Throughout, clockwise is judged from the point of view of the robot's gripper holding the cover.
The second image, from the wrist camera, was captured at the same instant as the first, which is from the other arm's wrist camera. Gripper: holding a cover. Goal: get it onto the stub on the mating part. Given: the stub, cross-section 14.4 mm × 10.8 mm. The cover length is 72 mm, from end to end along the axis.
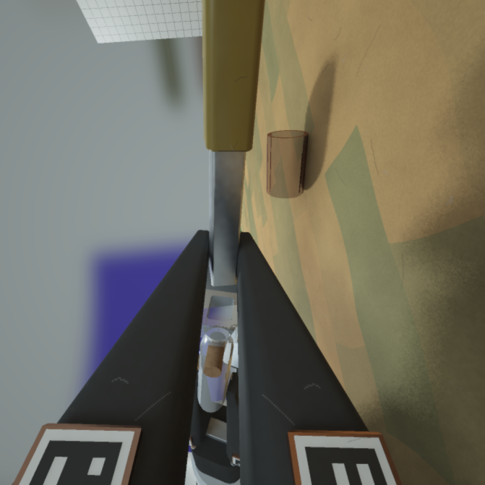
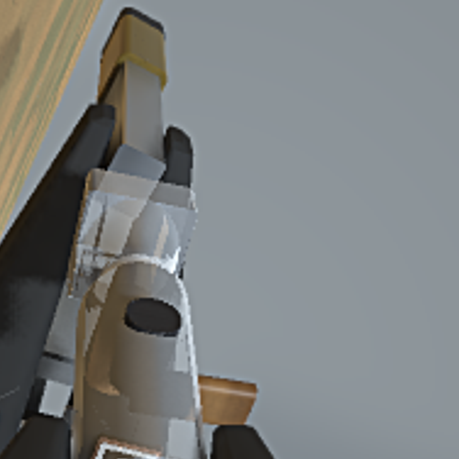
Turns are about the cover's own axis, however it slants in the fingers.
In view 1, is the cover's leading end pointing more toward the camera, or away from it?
toward
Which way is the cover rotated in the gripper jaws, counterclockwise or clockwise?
clockwise
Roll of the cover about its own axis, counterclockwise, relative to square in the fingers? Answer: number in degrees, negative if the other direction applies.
-12
